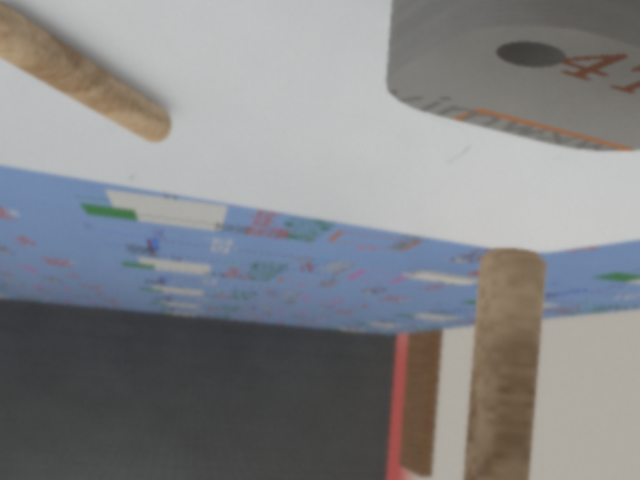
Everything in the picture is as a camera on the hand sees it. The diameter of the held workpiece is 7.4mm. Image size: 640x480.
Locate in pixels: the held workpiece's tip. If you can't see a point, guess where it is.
[514, 251]
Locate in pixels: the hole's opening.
[530, 55]
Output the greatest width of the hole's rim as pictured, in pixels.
70
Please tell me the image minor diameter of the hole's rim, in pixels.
25
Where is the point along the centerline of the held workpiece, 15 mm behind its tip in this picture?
[503, 387]
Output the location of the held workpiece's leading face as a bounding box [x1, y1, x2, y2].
[490, 247, 538, 255]
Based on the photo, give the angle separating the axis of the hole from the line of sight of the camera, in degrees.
70
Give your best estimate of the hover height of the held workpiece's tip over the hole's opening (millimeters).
21.9
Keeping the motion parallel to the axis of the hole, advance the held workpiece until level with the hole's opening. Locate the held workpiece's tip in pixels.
[530, 48]
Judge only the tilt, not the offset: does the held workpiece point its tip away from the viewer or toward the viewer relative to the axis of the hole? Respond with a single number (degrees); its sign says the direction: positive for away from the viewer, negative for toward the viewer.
0
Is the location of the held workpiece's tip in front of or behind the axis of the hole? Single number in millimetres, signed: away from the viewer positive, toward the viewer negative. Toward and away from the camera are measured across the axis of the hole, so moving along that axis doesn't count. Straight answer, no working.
-2.1
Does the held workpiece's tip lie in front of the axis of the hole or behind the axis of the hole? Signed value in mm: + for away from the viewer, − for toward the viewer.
-2.1
